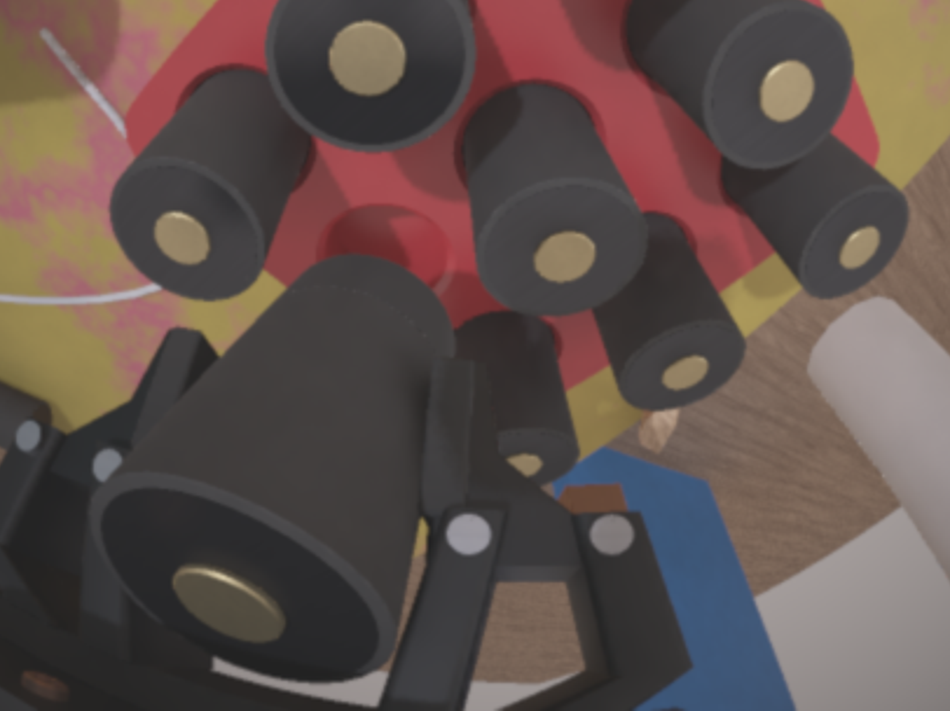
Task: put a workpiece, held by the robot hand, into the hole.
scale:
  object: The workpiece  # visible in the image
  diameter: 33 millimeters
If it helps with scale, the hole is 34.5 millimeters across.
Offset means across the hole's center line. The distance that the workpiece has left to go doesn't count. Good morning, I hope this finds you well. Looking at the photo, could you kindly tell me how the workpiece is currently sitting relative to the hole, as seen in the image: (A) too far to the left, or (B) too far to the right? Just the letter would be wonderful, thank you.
A
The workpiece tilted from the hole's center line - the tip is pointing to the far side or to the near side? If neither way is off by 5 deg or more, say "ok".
far side
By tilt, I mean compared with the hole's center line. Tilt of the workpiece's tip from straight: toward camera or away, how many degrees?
Away, 17°
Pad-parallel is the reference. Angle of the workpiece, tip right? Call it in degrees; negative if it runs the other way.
0
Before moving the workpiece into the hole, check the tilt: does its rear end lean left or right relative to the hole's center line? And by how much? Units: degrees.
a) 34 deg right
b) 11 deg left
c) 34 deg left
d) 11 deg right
b
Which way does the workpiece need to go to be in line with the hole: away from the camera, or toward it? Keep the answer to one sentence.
It needs to go away from the camera.
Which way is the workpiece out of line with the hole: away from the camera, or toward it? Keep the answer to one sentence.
It is out of line toward the camera.
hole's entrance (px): (385, 262)
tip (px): (365, 337)
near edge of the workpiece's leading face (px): (378, 256)
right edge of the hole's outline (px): (447, 269)
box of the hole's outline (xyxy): [323, 209, 447, 308]
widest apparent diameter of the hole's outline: 125 px
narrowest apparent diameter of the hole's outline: 98 px
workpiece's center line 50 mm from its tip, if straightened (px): (348, 602)
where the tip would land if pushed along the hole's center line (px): (383, 193)
